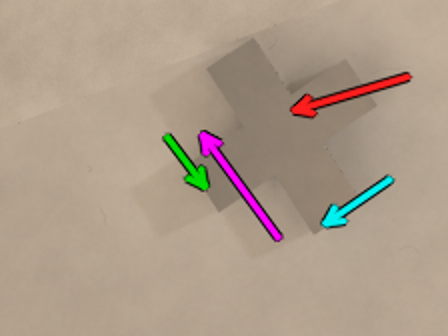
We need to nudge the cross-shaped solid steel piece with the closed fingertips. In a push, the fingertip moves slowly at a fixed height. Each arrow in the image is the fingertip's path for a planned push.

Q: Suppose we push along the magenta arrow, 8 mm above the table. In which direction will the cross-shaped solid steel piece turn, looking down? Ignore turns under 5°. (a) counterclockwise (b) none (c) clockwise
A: c
